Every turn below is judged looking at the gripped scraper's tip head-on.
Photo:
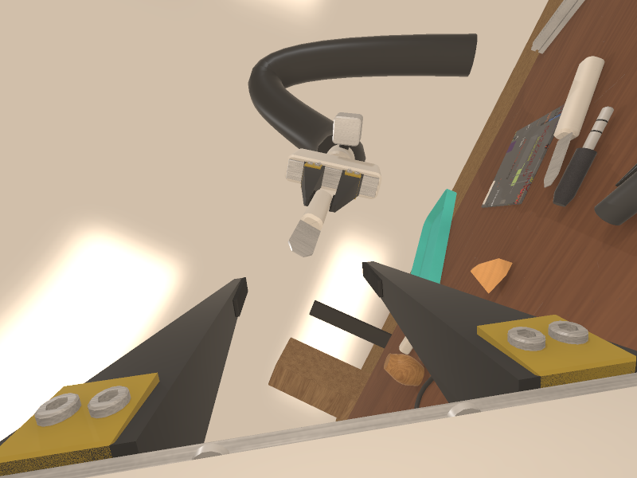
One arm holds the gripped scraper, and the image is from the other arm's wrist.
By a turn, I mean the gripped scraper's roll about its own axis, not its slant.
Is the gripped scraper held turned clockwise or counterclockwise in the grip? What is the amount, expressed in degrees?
Clockwise, 18°
